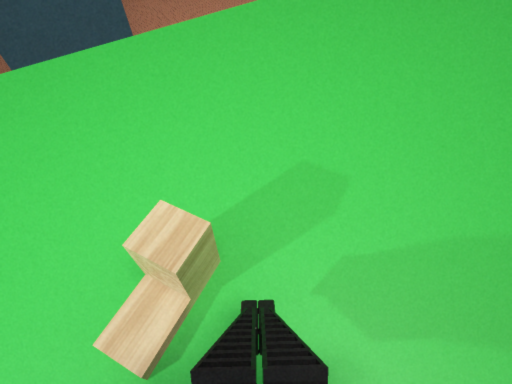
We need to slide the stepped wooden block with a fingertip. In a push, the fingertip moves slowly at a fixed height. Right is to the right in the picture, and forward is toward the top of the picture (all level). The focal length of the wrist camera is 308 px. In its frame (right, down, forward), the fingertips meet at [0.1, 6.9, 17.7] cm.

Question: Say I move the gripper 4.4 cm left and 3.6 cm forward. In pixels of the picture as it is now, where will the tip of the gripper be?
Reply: [189, 254]

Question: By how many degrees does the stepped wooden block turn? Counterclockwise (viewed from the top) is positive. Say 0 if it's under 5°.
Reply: 16
